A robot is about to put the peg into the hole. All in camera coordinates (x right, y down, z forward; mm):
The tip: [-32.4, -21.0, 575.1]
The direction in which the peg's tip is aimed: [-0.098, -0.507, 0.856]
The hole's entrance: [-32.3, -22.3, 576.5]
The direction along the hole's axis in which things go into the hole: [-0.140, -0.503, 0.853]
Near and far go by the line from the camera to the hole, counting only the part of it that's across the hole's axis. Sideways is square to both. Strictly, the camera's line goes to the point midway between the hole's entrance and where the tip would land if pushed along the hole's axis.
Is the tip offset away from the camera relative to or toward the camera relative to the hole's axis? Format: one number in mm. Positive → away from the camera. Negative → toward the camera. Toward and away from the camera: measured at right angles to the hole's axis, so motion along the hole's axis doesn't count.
0.4

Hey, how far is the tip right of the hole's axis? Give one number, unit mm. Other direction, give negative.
-0.4

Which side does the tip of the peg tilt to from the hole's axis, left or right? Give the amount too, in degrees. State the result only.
2° right
